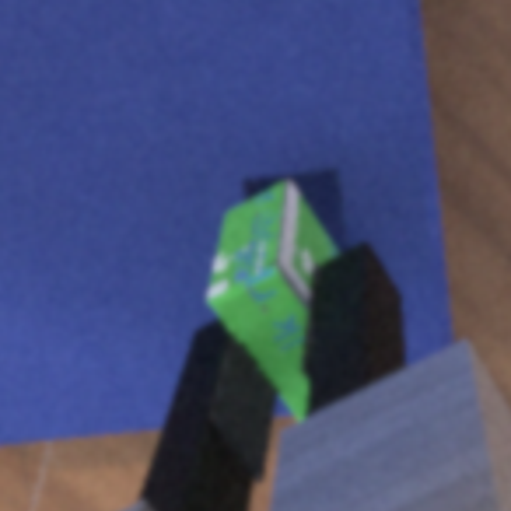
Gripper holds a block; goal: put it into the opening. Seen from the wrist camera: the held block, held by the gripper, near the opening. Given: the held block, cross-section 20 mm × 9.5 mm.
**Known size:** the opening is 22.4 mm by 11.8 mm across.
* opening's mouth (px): (301, 255)
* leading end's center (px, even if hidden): (298, 252)
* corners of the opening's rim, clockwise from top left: (245, 182), (334, 172), (354, 325), (270, 334)
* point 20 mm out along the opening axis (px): (290, 316)
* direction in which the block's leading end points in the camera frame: [-0.02, -0.47, 0.88]
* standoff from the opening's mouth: 3.5 mm
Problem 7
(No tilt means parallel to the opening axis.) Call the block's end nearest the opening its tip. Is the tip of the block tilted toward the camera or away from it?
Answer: toward
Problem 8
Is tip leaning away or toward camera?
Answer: toward
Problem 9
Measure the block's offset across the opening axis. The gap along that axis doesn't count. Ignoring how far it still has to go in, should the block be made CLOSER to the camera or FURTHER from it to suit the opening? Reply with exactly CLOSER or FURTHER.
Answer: FURTHER
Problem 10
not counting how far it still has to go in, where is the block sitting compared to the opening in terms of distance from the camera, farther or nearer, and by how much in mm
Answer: nearer, 1.8 mm
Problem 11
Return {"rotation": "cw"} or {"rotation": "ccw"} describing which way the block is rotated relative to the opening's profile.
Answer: {"rotation": "ccw"}
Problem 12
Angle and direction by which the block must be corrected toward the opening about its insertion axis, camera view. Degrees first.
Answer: 23.1° clockwise
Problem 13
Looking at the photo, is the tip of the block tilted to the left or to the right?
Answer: To the left.
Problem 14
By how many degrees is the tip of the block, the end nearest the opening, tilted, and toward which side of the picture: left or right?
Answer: 3.0° to the left
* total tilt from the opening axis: 8.2°
